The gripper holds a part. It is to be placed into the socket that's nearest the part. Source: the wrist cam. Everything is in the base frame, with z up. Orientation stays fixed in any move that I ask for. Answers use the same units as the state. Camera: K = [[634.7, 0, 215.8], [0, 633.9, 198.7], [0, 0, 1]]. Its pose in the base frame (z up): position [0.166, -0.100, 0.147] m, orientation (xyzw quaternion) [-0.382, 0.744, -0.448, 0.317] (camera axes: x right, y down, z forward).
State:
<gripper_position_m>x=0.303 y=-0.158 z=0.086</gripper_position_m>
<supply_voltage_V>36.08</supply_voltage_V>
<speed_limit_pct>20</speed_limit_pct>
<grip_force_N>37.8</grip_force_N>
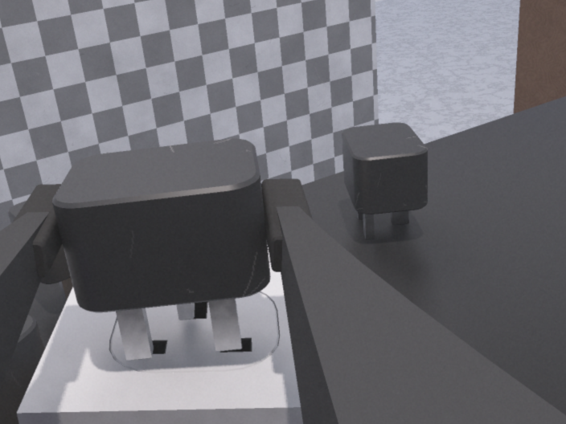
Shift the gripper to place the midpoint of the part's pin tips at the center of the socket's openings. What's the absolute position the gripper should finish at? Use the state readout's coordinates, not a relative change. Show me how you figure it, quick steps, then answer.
Now at x=0.303 y=-0.158 z=0.086
Move by x=0.004 y=-0.005 z=-0.003
x: 0.303 + 0.004 = 0.307
y: -0.158 - 0.005 = -0.163
z: 0.086 - 0.003 = 0.083
Answer: x=0.307 y=-0.163 z=0.083
